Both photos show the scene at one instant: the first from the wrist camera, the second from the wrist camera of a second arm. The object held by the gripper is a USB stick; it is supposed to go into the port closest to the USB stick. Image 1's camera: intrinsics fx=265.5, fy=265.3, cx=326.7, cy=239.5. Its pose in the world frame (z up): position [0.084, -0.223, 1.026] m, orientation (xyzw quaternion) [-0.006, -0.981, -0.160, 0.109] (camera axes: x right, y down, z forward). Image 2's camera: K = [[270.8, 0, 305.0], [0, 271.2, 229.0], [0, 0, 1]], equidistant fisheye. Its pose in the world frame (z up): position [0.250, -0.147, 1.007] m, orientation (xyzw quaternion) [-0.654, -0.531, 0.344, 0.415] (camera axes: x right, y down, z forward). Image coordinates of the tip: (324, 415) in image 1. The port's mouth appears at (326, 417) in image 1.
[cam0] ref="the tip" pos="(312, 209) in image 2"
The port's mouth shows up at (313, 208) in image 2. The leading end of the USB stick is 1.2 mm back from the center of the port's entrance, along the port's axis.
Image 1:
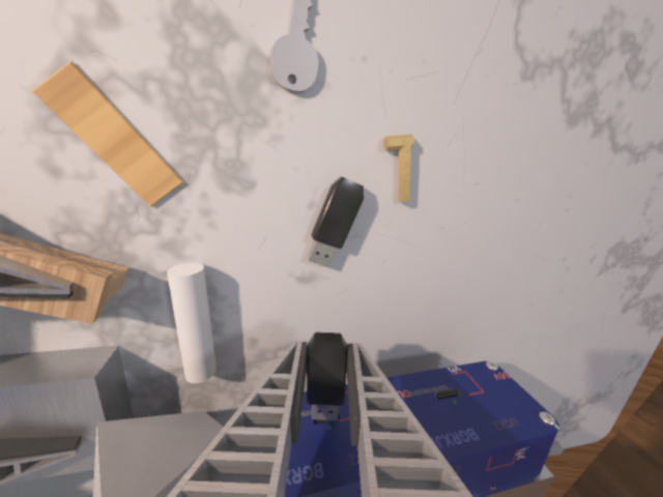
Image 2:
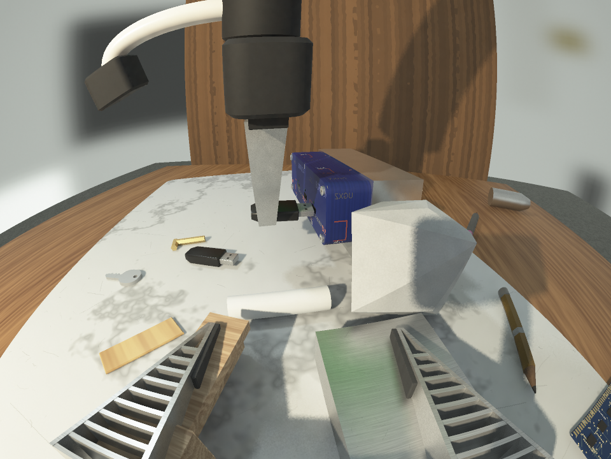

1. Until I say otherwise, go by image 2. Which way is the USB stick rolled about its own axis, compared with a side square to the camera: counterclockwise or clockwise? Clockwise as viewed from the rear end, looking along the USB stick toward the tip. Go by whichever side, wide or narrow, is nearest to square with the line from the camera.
Clockwise

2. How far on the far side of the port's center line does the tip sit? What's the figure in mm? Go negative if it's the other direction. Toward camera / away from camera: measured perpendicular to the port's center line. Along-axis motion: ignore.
-1

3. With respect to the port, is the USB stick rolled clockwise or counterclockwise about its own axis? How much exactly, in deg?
14° clockwise

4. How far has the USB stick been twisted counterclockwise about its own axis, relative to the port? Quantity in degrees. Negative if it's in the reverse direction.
-14

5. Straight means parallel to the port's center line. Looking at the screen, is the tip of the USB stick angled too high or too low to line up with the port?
Too low

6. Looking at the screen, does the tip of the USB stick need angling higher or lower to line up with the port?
Higher
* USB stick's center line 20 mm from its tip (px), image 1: (326, 384)
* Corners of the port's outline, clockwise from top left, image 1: (312, 414), (337, 410), (340, 419), (314, 424)
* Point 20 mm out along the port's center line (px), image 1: (327, 384)
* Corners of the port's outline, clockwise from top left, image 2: (312, 203), (315, 208), (315, 214), (312, 209)
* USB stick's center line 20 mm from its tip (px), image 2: (286, 210)
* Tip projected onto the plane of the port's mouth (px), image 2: (314, 209)
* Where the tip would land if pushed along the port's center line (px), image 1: (324, 417)

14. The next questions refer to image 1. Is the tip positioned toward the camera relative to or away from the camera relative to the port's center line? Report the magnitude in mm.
0 mm

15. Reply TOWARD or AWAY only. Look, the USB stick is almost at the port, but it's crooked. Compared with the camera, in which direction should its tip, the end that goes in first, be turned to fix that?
TOWARD

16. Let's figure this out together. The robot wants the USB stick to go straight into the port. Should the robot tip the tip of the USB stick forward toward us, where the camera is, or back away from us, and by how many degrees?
Forward toward us, 2 degrees.
